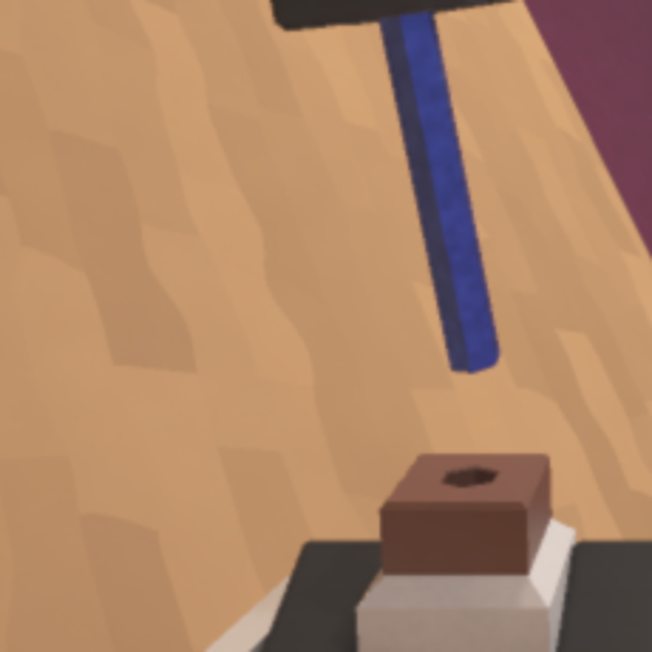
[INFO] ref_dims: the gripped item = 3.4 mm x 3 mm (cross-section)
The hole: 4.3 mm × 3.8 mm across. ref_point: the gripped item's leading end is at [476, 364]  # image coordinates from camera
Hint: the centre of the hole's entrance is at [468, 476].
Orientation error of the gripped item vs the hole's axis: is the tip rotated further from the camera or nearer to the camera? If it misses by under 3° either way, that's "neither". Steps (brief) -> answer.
If it were straight, the gripped item would be seen about 75° from end-on
It's seen about 69° from end-on
Its tail end leans 75 - 69 = 6° nearer to the camera, so its tip points further from the camera
=> Further
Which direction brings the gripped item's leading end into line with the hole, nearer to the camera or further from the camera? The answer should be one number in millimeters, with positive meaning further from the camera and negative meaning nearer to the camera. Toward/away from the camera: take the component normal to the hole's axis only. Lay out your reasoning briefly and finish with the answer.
Tip at [476, 364], hole at [468, 476]
Gap along the axis ≈ 11.0 mm
Pushed straight in, it lands at [483, 530]
Its miss has a component of 55.0 px nearer to the camera
Scale that way ≈ 5.23 px/mm
Offset = 55.0 / 5.23 = 10.5 mm
=> +10.5
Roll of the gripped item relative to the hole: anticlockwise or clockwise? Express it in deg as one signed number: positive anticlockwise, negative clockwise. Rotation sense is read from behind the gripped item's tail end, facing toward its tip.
+2
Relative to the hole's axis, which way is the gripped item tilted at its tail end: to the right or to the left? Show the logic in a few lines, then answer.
Tip at [476, 364]
20 mm back along its center line: [413, 52]
If it were straight, that would be at [462, 45]
The difference has a component of 48.3 px to the left
At about 17.03 px/mm, that's 48.3 / 17.03 = 2.8 mm
Its tail end leans asin(2.8 / 20) = 8° that way, so its tip points to the right
=> Left
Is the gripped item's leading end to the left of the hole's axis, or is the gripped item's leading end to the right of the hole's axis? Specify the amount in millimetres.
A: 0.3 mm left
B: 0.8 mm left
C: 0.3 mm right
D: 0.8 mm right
D
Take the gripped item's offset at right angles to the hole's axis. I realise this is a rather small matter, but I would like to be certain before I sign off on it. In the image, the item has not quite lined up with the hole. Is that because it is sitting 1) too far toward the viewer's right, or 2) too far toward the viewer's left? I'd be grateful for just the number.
1
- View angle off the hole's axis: 71°
